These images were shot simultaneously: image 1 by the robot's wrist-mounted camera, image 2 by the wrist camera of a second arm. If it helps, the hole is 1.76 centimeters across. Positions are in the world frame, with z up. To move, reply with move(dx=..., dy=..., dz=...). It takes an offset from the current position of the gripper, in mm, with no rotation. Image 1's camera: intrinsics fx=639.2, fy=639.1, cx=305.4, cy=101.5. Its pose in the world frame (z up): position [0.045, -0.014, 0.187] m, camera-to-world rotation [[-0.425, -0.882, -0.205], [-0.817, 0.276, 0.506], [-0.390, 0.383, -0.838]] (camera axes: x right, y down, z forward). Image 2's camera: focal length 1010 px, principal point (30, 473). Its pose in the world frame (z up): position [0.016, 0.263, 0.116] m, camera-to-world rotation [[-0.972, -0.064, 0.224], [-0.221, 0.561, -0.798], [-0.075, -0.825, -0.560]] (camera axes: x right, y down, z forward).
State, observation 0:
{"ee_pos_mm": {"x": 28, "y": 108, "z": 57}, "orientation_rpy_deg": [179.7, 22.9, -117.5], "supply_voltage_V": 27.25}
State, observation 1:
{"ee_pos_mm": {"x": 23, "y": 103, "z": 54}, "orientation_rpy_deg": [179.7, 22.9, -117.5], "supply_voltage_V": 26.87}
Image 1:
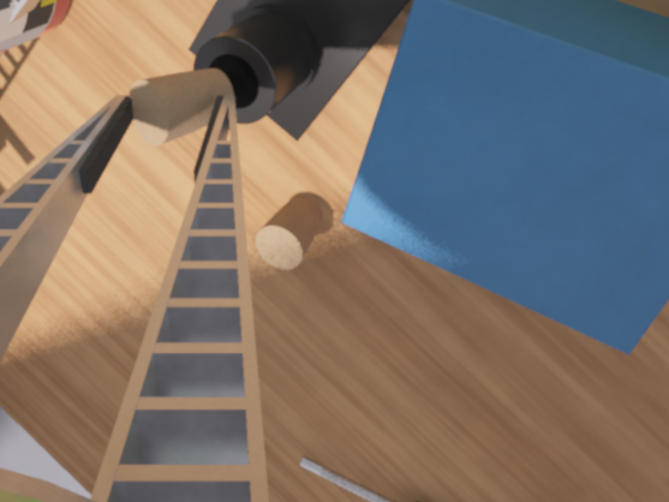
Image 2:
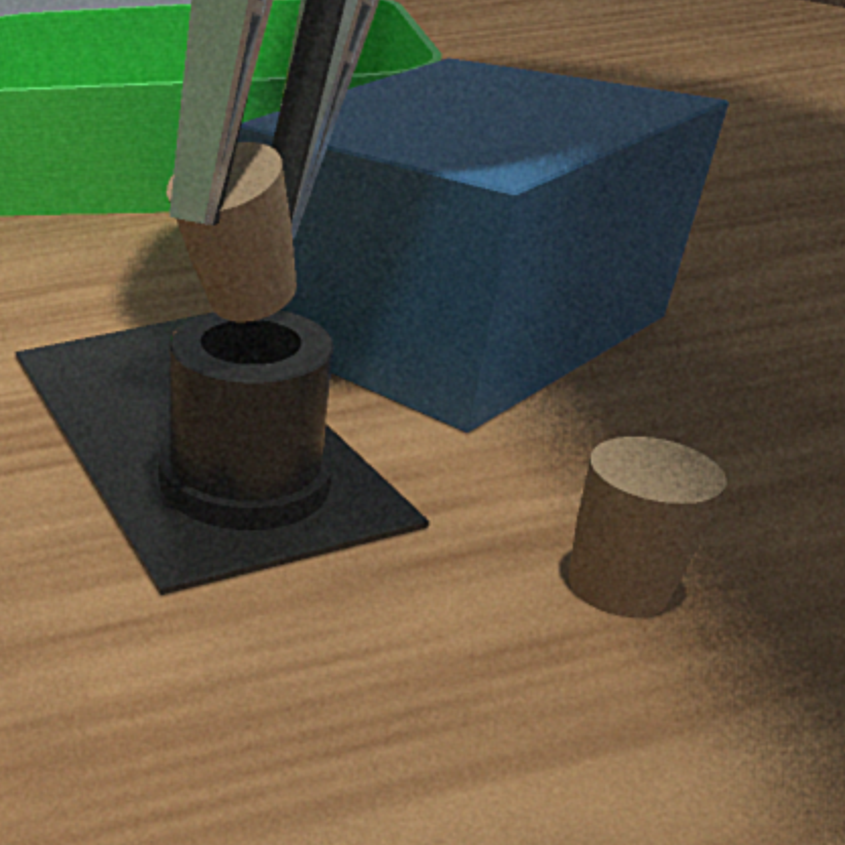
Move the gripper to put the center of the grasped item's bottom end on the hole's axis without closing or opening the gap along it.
move(dx=0, dy=0, dz=0)

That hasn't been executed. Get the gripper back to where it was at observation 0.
move(dx=5, dy=5, dz=3)
